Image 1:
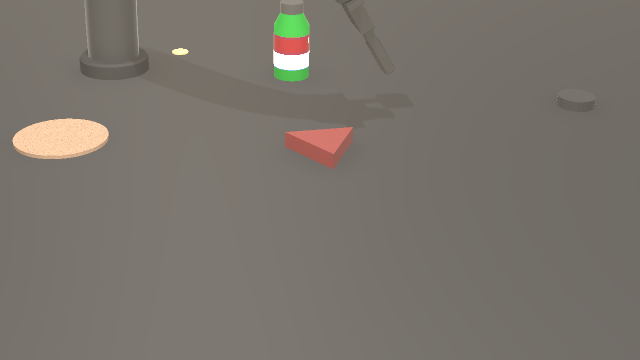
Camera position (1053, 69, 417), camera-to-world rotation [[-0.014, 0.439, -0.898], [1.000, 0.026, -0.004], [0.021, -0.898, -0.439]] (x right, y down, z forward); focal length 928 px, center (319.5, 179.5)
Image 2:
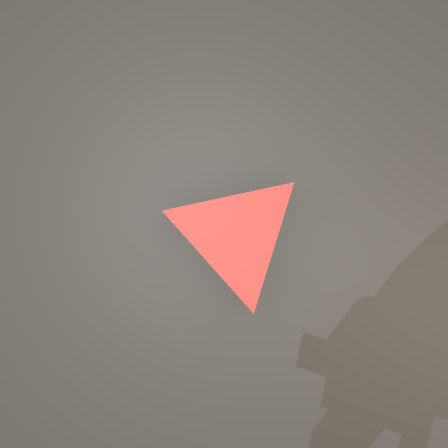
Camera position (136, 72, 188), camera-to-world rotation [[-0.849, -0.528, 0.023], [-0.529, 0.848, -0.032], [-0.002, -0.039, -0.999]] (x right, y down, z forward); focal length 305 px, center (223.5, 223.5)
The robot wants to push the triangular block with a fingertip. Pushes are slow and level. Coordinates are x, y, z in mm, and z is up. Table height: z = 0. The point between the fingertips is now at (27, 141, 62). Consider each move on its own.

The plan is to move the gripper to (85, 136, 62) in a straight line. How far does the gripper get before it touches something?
All the way

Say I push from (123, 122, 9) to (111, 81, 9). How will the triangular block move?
It slides, and turns counterclockwise by about 40° (seen from above).

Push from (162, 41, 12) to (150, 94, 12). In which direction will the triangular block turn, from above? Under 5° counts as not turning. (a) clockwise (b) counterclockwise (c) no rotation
b

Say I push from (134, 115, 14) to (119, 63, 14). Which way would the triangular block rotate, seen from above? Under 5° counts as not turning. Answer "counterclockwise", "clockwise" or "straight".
counterclockwise

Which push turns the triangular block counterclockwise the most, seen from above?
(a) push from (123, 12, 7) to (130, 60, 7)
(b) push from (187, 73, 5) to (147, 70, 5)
(b)
